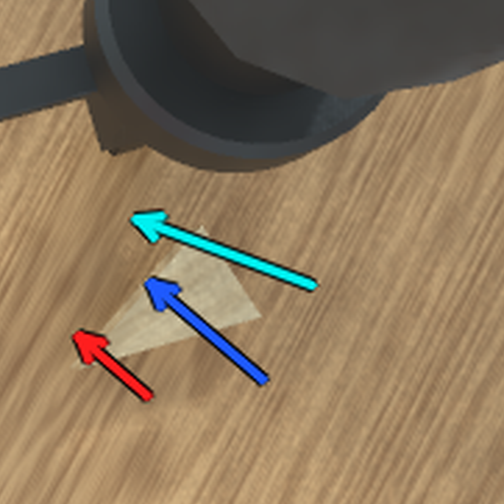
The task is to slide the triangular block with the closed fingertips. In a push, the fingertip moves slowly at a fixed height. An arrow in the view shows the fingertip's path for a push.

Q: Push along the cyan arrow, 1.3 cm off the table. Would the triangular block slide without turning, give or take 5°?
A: No.
